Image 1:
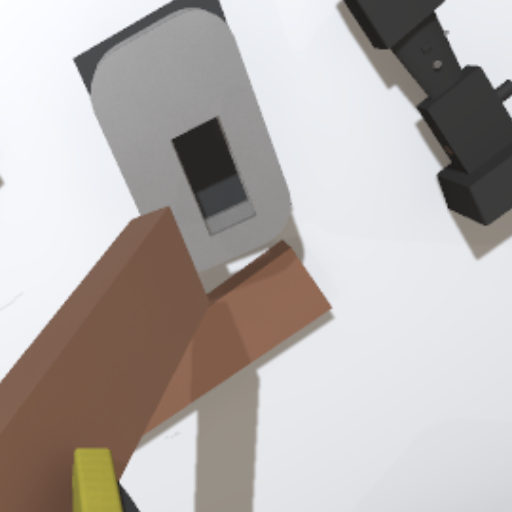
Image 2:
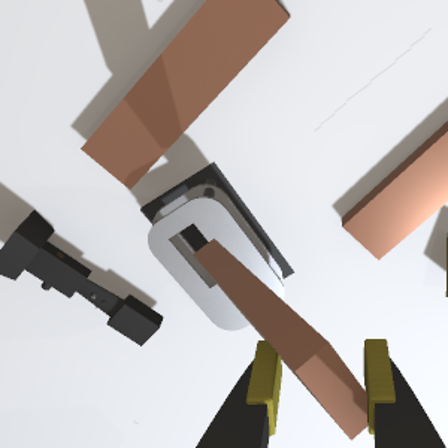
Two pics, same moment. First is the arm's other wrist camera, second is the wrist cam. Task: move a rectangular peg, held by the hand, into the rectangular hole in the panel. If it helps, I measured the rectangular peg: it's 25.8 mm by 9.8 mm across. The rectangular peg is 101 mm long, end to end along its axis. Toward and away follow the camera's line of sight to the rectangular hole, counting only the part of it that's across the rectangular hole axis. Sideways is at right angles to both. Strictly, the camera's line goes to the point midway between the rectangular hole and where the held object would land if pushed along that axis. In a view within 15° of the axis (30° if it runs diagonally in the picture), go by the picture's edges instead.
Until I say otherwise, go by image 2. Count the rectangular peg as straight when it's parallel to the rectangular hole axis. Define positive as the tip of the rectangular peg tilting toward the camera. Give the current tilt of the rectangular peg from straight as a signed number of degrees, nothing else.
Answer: -12

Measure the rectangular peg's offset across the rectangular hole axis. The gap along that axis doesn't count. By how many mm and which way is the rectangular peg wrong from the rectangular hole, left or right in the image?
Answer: 9.5 mm right

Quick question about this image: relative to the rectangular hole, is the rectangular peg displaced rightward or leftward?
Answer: It's displaced rightward.

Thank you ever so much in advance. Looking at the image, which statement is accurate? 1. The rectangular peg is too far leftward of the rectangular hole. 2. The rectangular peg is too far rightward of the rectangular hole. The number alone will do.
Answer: 2

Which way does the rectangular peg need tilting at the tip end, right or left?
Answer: Right

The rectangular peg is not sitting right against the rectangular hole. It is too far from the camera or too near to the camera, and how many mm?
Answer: Too near to the camera, by 13.3 mm.

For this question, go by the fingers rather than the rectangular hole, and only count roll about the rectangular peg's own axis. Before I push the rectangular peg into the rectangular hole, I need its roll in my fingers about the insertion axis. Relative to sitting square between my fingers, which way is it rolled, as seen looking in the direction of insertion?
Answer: Counterclockwise

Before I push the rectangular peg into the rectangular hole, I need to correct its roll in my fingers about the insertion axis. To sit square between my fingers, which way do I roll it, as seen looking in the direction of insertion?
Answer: Clockwise
